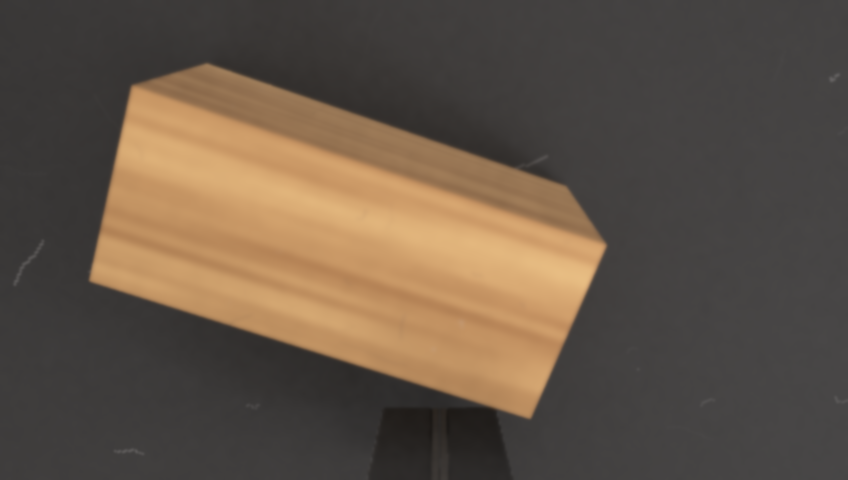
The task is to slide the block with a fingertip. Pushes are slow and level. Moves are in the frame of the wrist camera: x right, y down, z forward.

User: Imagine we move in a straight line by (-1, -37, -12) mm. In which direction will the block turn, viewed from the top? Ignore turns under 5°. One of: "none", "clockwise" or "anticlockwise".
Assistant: anticlockwise

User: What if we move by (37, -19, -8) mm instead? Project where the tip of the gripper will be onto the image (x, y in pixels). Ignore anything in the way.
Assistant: (649, 369)
